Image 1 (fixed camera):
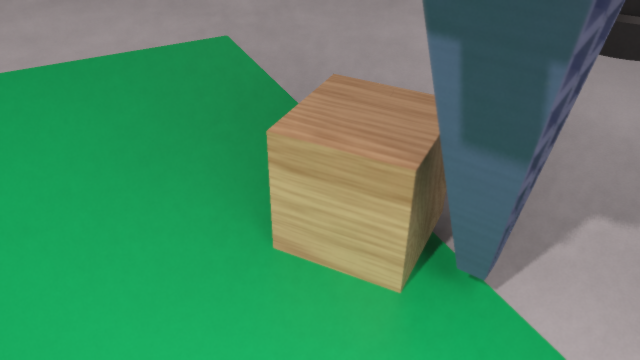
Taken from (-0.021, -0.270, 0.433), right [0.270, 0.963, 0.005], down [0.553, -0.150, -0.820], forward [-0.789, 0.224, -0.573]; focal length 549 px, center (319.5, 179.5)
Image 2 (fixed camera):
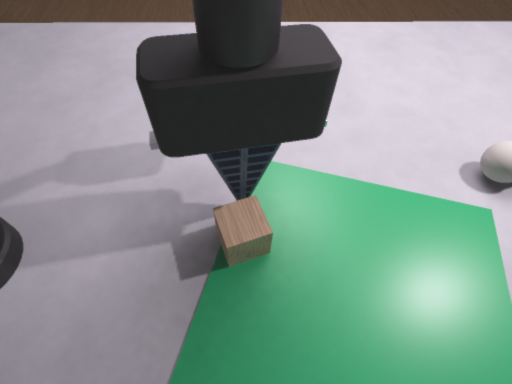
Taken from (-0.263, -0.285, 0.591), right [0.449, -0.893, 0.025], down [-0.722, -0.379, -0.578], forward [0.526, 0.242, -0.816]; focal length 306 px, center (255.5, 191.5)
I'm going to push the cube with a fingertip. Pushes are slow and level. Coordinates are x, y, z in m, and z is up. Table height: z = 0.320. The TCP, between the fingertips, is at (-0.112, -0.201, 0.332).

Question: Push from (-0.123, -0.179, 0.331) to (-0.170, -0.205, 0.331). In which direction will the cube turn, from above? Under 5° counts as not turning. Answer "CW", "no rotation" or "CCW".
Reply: CCW
